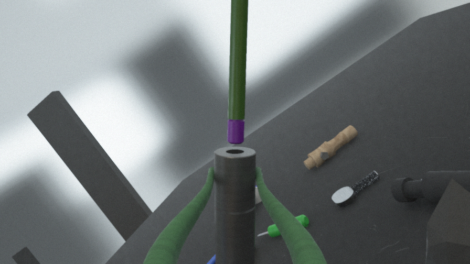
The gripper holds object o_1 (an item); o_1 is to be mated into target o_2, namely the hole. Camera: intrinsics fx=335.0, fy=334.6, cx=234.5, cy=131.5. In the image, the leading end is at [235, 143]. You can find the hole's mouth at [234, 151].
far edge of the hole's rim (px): [235, 149]
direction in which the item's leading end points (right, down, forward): [-0.03, 0.98, 0.18]
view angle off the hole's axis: 75°
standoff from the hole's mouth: 3.8 mm
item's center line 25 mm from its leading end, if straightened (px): [235, 91]
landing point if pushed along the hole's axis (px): [235, 150]

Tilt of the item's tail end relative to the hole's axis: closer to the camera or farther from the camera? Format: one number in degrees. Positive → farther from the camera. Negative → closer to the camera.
1

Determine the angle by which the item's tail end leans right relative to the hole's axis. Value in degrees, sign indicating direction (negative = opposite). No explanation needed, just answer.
2

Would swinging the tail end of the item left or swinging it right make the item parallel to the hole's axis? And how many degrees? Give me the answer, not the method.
2° left
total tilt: 2°
